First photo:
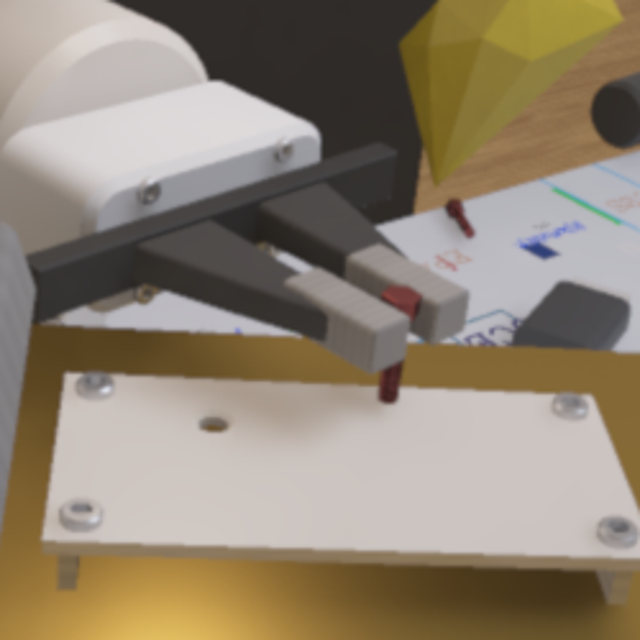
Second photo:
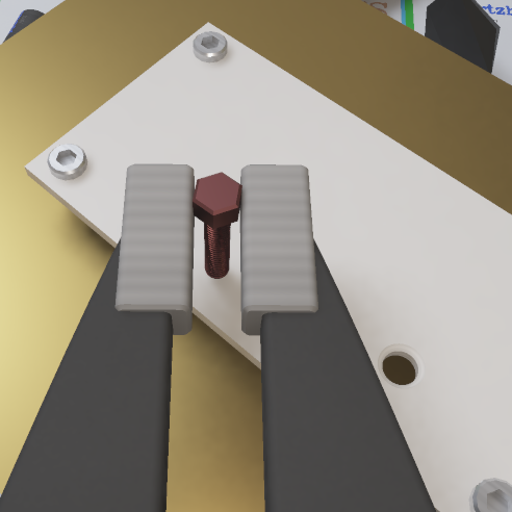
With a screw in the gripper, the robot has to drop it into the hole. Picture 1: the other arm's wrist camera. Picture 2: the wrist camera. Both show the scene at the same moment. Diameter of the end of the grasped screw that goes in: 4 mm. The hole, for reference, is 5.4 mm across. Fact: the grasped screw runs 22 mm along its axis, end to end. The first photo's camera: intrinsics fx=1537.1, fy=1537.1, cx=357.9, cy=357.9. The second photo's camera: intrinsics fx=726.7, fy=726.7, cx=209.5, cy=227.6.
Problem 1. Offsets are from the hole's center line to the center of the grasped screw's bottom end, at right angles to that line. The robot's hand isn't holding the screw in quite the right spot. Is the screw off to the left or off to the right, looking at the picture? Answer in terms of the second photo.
It's off to the left.
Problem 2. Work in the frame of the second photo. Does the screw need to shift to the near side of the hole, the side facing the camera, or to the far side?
near
